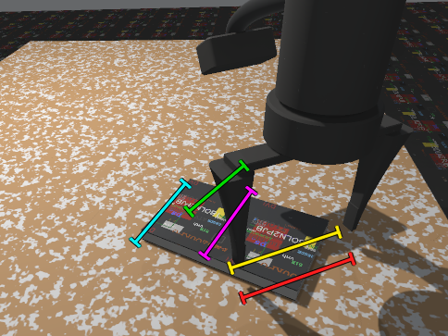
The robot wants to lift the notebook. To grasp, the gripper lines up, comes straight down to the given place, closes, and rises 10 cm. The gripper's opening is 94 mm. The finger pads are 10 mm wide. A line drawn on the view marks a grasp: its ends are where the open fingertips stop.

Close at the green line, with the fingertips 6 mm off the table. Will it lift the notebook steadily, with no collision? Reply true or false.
false
